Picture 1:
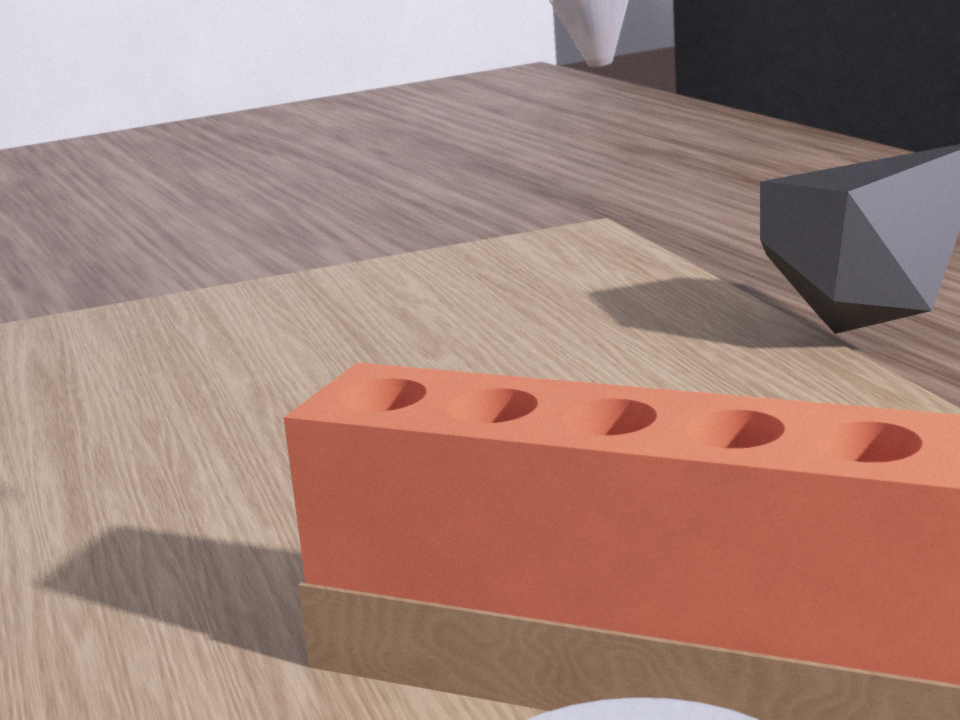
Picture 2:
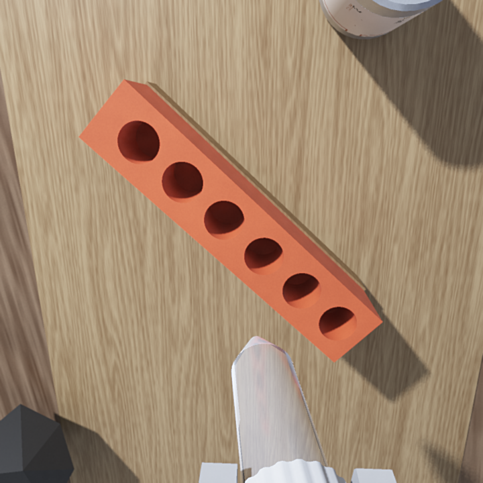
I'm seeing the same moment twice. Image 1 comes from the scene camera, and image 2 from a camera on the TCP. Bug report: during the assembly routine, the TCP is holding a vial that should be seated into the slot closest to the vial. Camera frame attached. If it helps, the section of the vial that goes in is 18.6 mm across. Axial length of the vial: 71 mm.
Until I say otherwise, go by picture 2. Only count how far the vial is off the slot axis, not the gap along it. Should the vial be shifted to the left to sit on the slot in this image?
No
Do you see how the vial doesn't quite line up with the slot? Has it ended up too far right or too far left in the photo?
It's ended up too far left.
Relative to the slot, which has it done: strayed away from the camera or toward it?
away
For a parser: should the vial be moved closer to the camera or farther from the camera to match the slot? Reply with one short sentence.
It should be moved closer to the camera.
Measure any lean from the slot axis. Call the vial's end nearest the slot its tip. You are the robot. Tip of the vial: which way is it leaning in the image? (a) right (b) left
b
